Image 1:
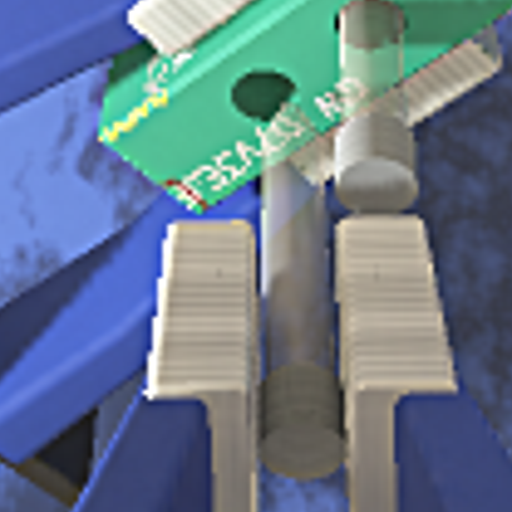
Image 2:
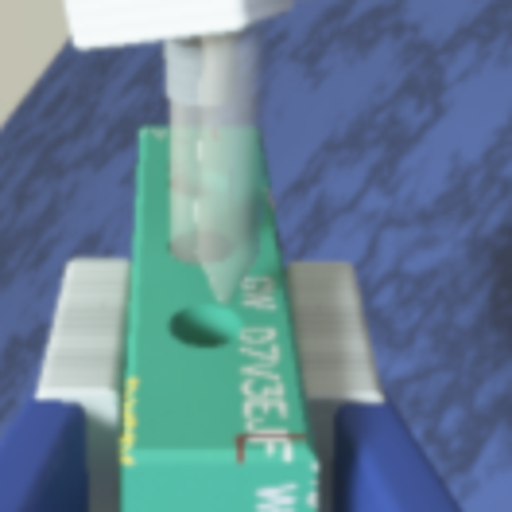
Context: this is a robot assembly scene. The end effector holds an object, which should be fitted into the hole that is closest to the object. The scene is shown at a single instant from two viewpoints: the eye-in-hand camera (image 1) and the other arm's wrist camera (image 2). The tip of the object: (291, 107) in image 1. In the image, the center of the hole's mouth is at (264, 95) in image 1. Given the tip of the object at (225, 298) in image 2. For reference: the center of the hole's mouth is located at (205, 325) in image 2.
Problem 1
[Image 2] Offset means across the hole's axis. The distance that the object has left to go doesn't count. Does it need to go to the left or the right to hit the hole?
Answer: left
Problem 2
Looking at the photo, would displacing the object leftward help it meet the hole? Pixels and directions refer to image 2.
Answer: Yes
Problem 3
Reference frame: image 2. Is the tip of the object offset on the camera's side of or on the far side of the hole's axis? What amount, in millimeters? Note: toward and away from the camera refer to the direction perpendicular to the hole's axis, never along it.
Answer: Far side, 2.8 mm
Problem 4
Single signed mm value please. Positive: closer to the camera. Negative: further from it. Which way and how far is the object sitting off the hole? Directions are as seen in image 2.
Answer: -2.8
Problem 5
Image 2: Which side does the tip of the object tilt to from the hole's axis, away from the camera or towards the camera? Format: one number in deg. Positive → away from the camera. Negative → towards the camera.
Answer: -2
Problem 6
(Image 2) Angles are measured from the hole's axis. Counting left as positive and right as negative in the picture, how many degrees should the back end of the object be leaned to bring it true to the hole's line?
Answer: 2°
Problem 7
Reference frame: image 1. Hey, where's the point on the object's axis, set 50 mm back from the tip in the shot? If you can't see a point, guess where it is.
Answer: (301, 396)
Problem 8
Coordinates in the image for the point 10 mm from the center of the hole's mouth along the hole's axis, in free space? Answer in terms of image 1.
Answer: (262, 143)
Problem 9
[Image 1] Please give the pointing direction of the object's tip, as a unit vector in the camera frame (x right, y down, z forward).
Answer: [0.02, -0.56, 0.83]
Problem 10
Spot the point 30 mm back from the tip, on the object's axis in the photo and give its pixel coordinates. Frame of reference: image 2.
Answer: (234, 80)
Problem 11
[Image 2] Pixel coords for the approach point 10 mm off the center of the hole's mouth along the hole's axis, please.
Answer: (205, 256)
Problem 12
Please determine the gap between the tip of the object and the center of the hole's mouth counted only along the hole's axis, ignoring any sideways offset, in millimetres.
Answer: 2.2 mm
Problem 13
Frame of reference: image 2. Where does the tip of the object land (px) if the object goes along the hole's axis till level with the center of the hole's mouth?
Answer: (225, 313)
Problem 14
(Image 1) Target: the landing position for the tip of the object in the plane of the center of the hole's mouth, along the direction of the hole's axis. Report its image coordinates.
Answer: (291, 96)
